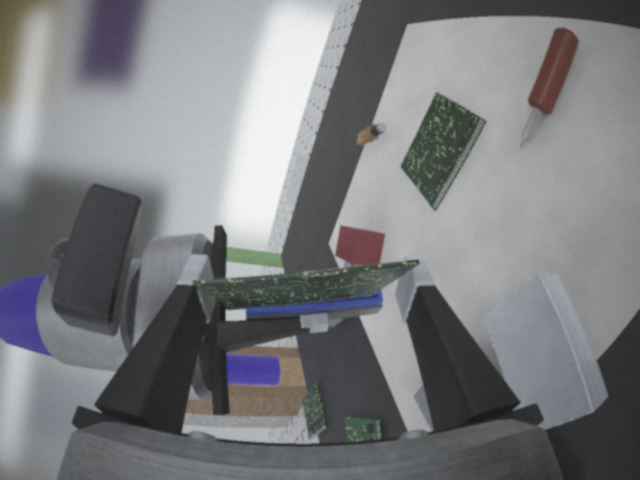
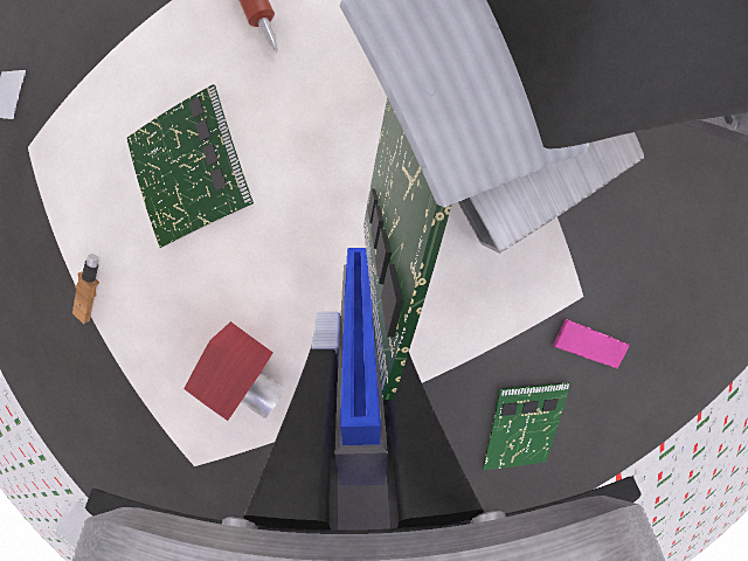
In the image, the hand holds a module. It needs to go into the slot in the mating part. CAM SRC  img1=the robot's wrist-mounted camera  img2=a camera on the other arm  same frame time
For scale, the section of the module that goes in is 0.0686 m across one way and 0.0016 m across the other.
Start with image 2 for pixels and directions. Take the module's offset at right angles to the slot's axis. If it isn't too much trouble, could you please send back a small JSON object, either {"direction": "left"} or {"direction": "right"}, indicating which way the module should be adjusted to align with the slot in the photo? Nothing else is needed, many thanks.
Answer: {"direction": "left"}
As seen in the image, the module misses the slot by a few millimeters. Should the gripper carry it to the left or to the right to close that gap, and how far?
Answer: To the left, 3.6 mm
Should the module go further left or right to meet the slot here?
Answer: left
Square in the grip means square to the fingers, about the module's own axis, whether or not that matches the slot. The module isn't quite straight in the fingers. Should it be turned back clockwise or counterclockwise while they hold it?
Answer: It should be turned back clockwise, 6.2 degrees.
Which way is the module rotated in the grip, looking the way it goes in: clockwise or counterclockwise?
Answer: counterclockwise
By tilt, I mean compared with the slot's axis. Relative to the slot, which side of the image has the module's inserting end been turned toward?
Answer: Left
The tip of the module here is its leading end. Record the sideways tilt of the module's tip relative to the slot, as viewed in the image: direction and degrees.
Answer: Left, 9.2°
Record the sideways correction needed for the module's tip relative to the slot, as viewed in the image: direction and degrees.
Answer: Right, 9.2°
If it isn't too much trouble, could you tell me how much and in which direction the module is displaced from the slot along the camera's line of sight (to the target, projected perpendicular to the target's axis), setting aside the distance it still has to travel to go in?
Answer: 6.8 mm toward the camera
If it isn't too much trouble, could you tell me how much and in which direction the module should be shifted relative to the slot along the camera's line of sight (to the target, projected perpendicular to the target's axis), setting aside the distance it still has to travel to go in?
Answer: 6.8 mm away from the camera
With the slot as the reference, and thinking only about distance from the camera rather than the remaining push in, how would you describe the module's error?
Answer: Closer to the camera than the target
